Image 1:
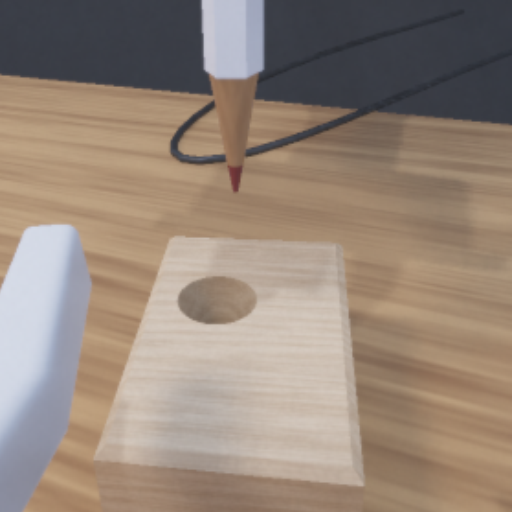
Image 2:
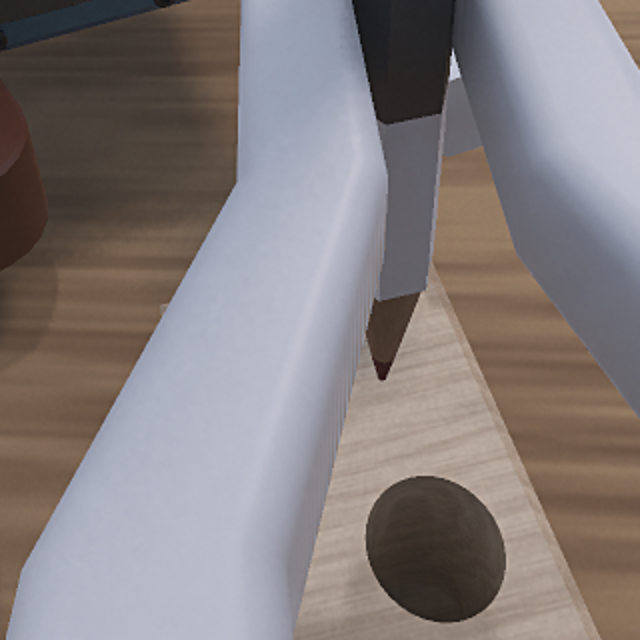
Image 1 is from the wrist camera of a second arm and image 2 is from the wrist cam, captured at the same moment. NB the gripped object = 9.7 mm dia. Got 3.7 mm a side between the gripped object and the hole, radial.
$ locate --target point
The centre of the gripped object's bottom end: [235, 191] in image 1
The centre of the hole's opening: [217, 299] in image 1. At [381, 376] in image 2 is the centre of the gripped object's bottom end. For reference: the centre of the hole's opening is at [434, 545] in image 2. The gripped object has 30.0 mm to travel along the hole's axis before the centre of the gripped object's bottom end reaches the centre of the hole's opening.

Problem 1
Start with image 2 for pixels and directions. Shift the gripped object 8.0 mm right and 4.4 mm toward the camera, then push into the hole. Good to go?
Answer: Yes. It's already straight, so go ahead.
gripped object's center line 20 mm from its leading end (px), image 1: [234, 85]
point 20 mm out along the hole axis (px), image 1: [214, 218]
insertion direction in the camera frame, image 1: [0.05, 0.88, 0.48]
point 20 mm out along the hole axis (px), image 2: [445, 472]
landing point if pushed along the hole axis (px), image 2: [374, 495]
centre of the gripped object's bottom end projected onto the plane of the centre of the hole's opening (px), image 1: [238, 322]
